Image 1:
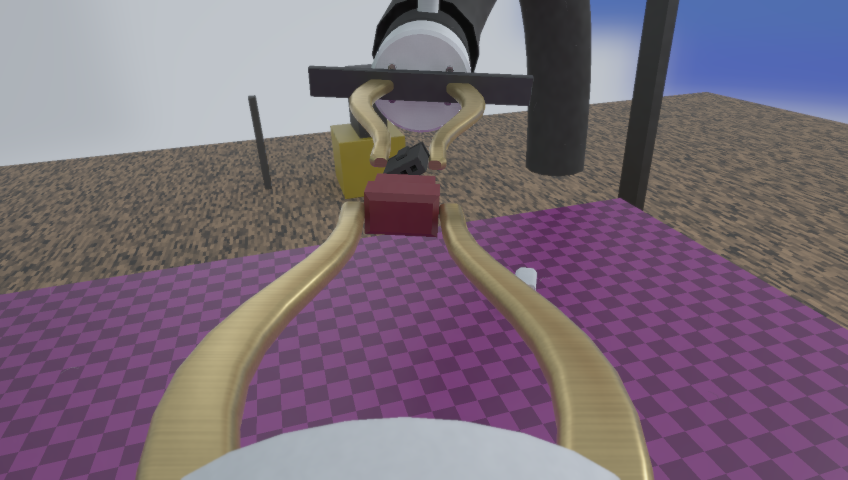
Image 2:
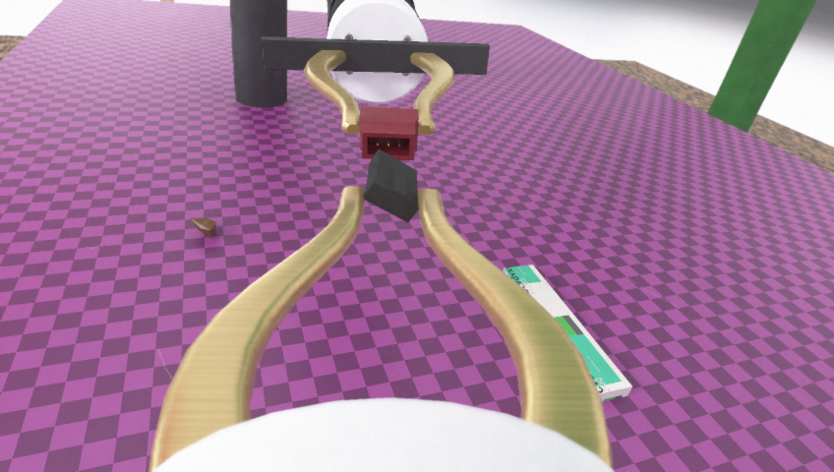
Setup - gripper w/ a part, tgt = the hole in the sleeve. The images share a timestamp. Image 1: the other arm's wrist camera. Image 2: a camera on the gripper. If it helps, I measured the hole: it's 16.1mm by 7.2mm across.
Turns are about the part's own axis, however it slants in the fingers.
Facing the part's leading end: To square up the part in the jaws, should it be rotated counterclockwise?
no
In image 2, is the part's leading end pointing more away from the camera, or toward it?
away
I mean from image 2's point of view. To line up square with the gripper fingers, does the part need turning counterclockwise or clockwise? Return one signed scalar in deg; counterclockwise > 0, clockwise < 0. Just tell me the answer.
30.5
